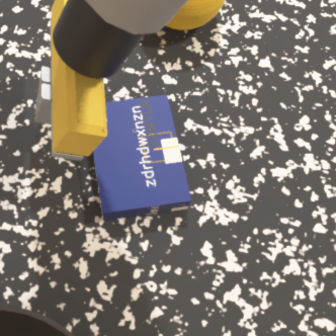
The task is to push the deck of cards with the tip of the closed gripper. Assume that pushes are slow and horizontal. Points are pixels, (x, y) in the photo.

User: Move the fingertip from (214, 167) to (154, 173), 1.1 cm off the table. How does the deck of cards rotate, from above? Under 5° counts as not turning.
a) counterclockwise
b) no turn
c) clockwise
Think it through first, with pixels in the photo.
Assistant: In the photo, it goes mostly left.
The center of mass is at (136, 155).
The push's line passes below the center of mass.
Pushing left, below the center of mass, turns it clockwise.
Answer: c
